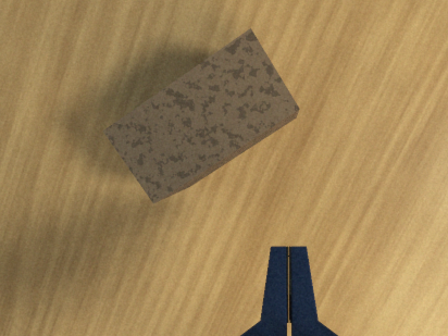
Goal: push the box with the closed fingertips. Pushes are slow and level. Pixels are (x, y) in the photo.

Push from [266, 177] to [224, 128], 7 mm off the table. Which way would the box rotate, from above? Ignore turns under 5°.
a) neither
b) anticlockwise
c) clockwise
a
